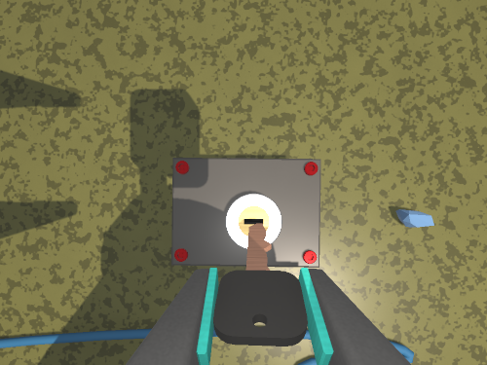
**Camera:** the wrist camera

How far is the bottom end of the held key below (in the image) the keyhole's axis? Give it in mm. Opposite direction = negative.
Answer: 2.2

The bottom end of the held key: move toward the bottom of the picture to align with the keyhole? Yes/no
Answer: No

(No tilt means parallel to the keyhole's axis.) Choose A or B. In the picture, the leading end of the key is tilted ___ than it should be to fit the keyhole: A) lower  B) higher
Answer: B

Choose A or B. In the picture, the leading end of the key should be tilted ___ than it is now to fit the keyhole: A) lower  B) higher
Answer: A

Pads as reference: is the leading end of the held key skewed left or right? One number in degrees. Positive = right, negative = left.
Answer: 3

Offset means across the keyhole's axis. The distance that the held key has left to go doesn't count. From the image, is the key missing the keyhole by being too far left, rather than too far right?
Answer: No

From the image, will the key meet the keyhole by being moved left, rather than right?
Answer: Yes

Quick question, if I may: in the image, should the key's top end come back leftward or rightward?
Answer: It should come back 2° rightward.

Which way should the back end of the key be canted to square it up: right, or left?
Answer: It should be canted right.

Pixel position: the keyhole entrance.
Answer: [253, 221]

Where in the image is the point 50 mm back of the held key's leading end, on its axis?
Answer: [259, 319]

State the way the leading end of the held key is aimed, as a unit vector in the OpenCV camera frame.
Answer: [0.05, -0.53, 0.85]

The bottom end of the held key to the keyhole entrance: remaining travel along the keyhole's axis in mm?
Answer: Can't tell exactly from nearly end-on: probably 0 to 12 mm. A side view would help.

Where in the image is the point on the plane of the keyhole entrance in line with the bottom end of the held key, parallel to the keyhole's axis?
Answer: [258, 226]

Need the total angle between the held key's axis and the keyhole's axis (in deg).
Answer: 32 deg
